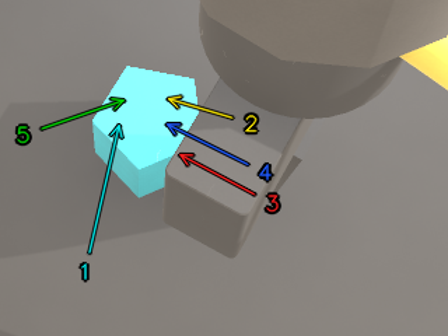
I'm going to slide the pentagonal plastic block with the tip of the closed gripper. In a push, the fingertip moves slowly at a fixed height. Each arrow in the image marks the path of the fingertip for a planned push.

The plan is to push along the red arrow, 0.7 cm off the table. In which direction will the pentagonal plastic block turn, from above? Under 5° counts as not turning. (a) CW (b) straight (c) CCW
b
